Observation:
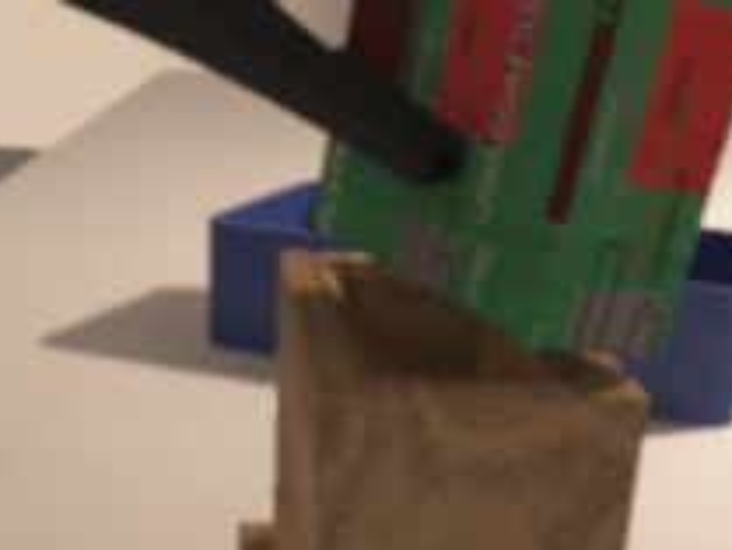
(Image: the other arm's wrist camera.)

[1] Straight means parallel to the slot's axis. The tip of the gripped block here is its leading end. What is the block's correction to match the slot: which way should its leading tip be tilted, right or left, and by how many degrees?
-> Right, 9 degrees

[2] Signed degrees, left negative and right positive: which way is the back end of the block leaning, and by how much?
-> +9°

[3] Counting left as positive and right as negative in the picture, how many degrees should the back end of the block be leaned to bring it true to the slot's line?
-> 9°

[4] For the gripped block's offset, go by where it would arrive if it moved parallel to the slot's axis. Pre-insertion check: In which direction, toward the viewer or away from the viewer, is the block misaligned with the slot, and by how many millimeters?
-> Toward the viewer, 4 mm

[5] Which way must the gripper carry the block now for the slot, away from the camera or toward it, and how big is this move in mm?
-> Away from the camera, 4 mm.

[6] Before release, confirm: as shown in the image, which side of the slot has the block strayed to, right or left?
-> Right

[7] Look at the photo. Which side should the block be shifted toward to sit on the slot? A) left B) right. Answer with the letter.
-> A
